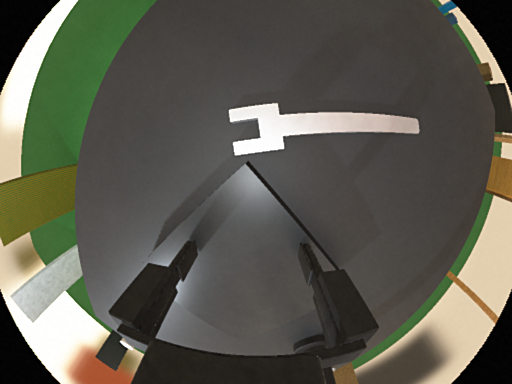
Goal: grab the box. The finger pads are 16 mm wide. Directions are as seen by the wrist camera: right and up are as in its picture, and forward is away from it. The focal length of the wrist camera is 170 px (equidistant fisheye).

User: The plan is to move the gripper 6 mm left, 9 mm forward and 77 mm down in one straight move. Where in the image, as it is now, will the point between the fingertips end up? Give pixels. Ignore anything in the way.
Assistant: (243, 309)

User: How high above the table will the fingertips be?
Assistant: 51 mm

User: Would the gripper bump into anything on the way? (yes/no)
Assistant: no
